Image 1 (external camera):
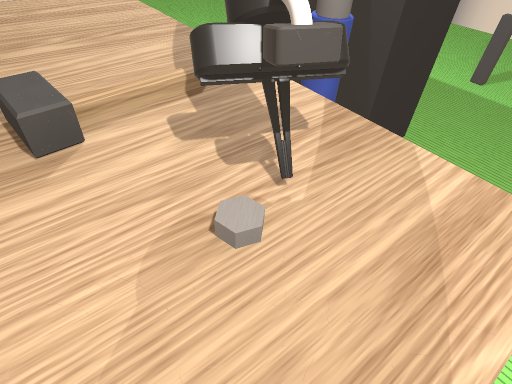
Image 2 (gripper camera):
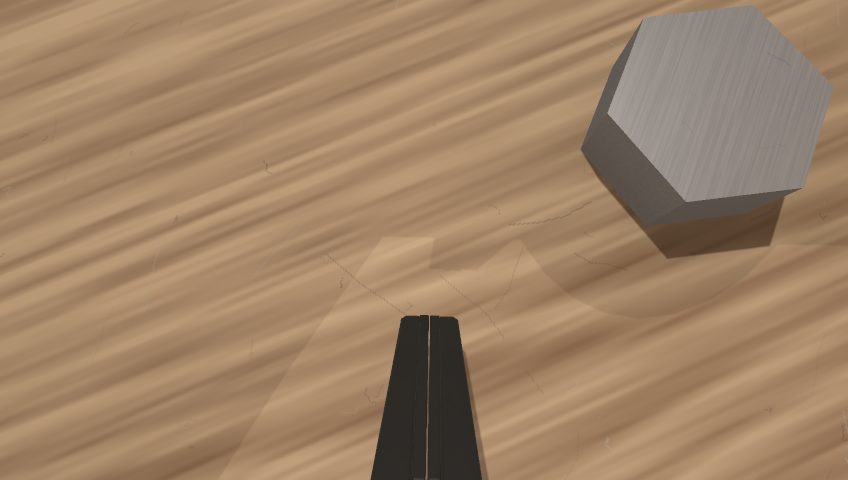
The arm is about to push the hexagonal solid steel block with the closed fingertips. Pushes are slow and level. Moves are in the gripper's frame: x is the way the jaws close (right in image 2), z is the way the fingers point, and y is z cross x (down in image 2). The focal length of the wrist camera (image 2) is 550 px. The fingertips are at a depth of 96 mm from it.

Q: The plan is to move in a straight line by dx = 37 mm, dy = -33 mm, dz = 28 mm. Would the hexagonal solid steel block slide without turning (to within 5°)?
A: No

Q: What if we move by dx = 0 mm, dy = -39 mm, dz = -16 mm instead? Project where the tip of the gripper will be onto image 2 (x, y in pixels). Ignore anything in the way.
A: (433, 131)

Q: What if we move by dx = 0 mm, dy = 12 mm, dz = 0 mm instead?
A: (428, 378)
